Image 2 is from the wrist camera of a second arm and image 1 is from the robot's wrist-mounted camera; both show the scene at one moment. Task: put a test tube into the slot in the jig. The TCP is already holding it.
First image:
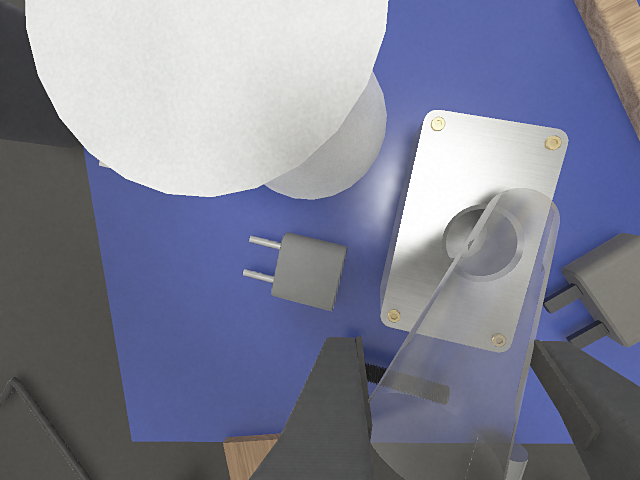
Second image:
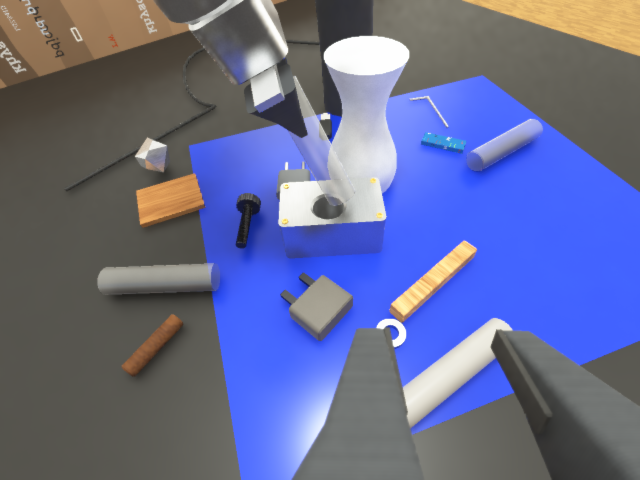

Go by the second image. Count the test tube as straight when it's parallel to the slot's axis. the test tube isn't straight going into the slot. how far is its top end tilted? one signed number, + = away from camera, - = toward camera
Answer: +22°
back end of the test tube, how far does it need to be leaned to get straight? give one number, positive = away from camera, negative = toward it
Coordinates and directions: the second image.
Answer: -22°
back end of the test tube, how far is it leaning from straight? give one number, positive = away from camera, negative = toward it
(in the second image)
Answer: +22°
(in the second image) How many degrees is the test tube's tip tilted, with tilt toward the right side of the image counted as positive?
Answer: 25°
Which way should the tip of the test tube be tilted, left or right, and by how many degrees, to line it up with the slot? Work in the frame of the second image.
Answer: Left, 25 degrees
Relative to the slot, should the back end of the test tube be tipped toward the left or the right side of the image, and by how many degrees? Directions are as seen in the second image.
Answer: Toward the right side, 25 degrees
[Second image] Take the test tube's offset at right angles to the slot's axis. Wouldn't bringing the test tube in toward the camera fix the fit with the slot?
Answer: No
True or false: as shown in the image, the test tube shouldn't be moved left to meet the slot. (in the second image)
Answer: False
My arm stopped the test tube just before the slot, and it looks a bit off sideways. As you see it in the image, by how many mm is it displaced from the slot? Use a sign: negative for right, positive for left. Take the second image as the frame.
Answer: -12 mm
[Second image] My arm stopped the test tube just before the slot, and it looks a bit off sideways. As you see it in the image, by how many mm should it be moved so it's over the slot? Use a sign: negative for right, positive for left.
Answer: +12 mm
